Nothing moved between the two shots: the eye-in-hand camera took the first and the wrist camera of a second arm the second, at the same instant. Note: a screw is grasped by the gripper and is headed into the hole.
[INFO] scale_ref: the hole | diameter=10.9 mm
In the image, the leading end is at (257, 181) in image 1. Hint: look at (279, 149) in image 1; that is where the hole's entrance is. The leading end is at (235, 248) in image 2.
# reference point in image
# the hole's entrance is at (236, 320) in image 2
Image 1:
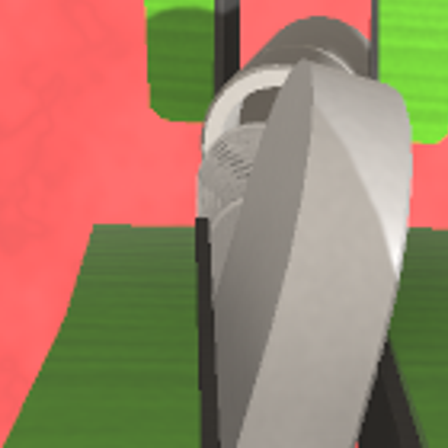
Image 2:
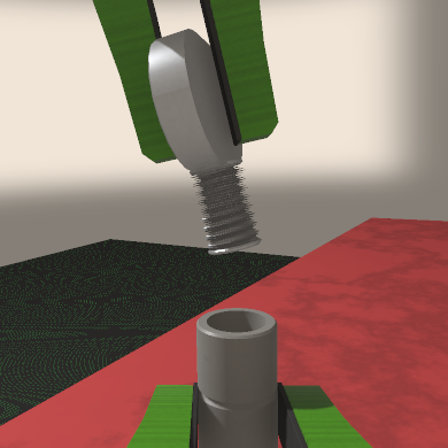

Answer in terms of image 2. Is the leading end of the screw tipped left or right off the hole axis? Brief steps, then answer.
Leading end at (235, 248)
30 mm back along its center line: (196, 83)
If it were straight, that would be at (232, 76)
The difference has a component of 36.9 px left
At about 5.73 px/mm, that's 36.9 / 5.73 = 6.4 mm
Its back end leans asin(6.4 / 30) = 12° that way, so its leading end points right
Answer: right
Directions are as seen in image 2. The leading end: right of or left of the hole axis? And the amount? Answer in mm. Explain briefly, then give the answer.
Leading end at (235, 248), hole at (236, 320)
Gap along the axis ≈ 13.4 mm
Pushed straight in, it lands at (236, 321)
Its miss has a component of 0.5 px left
Scale that way ≈ 5.54 px/mm
Offset = 0.5 / 5.54 = 0.1 mm
Answer: left, 0.1 mm
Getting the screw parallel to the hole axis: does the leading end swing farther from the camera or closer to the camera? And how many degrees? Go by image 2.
farther, 5 degrees
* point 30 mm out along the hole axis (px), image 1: (218, 248)
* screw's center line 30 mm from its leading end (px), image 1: (286, 371)
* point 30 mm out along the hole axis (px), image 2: (234, 154)
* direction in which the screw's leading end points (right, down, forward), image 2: [0.23, 0.97, 0.00]
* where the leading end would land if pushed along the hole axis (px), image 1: (280, 144)
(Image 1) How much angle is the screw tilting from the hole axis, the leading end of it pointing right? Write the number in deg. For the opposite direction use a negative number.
-12
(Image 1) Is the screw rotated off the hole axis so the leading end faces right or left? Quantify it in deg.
left, 12 degrees
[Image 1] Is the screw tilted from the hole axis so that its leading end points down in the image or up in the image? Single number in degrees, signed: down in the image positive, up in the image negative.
-6
